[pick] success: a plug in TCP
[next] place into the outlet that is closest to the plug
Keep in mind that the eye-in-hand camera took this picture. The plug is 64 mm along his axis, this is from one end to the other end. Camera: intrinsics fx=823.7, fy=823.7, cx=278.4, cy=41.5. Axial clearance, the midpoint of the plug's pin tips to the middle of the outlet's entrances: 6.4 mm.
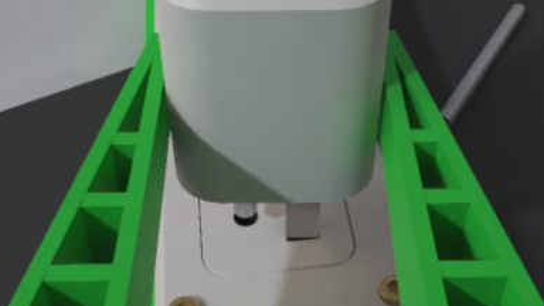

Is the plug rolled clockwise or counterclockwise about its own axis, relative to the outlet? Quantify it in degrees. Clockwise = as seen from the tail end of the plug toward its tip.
6 degrees clockwise

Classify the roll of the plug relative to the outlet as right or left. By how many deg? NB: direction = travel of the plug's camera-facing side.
6 degrees left

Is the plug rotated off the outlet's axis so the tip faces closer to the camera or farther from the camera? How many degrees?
0 degrees

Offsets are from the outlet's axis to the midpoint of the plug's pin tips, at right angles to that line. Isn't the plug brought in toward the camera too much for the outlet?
Yes

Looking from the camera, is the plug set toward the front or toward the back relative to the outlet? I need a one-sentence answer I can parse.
It is set toward the front.

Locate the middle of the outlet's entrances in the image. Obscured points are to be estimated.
(274, 213)

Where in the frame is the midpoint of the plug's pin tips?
(275, 209)

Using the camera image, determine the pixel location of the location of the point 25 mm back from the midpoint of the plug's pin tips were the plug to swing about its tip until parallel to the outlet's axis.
(274, 118)

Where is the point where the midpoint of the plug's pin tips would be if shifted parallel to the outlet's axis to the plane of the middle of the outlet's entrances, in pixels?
(275, 229)
